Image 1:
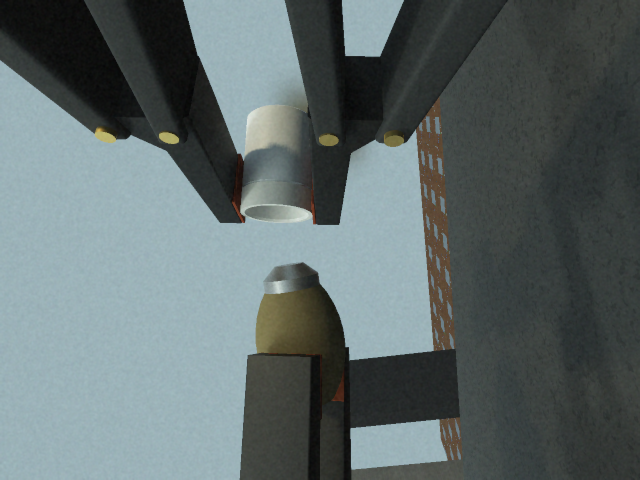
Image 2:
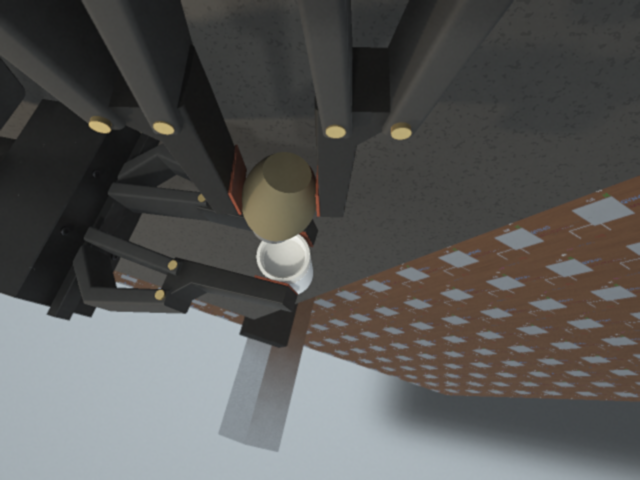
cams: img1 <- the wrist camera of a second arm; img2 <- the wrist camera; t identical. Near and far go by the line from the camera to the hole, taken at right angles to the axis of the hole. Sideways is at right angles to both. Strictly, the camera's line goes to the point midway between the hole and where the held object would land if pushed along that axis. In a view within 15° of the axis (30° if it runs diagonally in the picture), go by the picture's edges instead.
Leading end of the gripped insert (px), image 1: (288, 264)
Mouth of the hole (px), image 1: (276, 214)
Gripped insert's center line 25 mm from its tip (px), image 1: (300, 339)
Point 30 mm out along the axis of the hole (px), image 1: (272, 300)
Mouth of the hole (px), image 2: (283, 255)
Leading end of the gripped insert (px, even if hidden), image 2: (271, 228)
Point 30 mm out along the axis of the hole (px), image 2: (274, 234)
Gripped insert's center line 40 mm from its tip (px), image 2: (285, 178)
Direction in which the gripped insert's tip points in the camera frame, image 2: [-0.23, 0.44, 0.87]
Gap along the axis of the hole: 18 mm
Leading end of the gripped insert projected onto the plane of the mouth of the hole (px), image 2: (277, 241)
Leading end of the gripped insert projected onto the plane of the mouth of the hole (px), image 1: (291, 210)
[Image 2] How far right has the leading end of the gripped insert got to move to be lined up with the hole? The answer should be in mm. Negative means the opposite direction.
0
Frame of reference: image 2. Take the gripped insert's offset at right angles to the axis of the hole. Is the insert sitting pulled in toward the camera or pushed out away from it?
Pushed out away from the camera, 7 mm.
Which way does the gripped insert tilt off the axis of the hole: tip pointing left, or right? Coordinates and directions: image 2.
Left
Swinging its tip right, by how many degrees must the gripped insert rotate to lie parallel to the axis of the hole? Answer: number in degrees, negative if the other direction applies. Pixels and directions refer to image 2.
15.8
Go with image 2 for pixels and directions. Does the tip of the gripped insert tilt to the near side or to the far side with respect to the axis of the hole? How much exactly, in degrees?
Near side, 0.2°
